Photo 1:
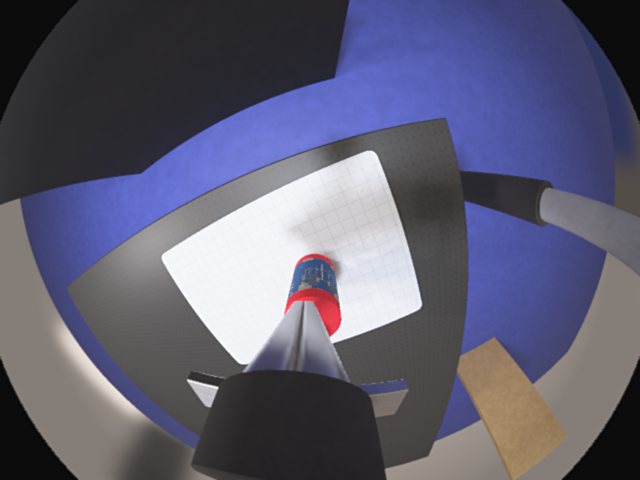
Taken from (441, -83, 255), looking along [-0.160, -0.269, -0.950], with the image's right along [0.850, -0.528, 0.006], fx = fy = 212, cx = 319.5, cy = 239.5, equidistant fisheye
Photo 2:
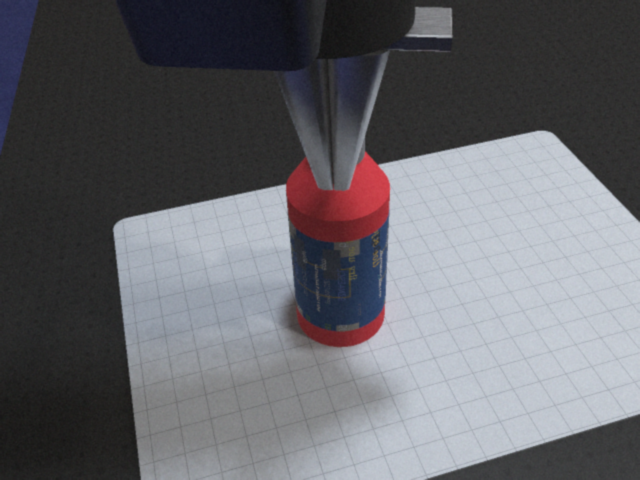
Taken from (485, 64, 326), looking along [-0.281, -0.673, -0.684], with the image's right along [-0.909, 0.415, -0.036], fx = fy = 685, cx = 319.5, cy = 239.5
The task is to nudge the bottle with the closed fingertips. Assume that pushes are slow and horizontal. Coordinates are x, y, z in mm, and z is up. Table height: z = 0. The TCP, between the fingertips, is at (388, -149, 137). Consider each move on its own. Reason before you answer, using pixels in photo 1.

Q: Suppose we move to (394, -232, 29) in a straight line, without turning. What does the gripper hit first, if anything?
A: Path of the gripper's tip: (304, 303) to (349, 297)
Height above the table: 137 mm to 29 mm
After 42 mm, a finger hits the bottle at (318, 303).
Answer: The bottle

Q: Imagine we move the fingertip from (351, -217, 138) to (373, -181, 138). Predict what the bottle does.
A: Center of mass: (313, 297)
Path: (312, 372) to (311, 340)
The push is 138 mm up, and the edge of the base is 27 mm past the center of mass.
Tipping takes table friction over about 0.2, and most tables have more.
Answer: It starts to tip over.
